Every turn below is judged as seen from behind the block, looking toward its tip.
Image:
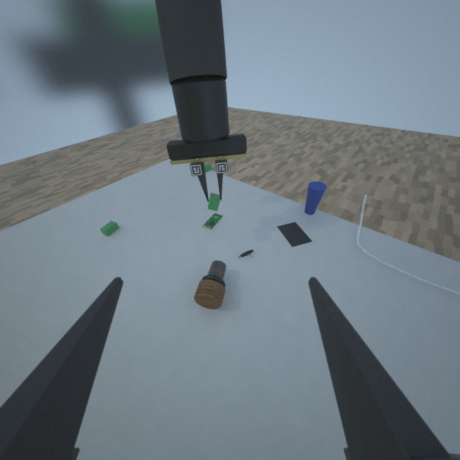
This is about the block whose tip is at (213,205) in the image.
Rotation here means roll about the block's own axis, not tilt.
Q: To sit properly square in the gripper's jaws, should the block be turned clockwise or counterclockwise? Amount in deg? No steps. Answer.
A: Clockwise, 21°
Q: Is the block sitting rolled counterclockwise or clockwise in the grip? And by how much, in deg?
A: Counterclockwise, 21°
